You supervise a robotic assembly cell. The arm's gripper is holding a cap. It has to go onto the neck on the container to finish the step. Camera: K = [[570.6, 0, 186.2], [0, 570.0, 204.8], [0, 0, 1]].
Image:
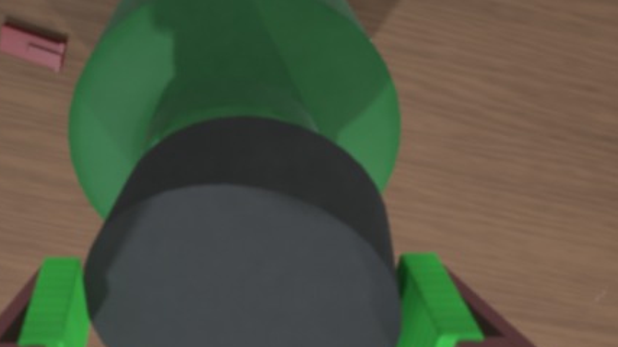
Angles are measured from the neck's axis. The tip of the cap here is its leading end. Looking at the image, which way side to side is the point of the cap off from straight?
Right
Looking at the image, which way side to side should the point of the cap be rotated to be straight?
Left
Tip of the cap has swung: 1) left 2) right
2
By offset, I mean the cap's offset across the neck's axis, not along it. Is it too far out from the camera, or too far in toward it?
Too far in toward the camera, 8.3 mm.
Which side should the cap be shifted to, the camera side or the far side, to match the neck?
The far side, 8.3 mm.
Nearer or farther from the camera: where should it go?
farther
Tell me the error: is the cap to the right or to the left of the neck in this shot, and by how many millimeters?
To the right, 3.8 millimeters
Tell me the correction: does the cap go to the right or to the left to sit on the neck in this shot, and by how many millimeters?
To the left, 3.8 millimeters
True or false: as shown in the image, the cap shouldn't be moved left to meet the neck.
False
